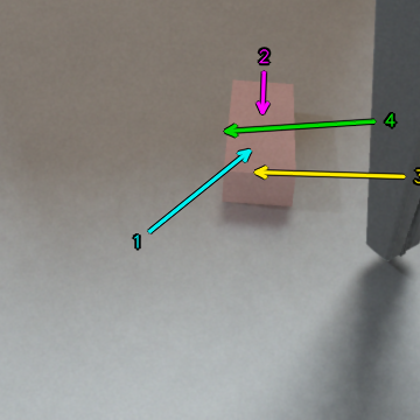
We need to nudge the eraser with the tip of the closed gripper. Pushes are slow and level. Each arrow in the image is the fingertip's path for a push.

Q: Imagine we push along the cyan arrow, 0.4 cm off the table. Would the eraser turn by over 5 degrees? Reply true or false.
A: true
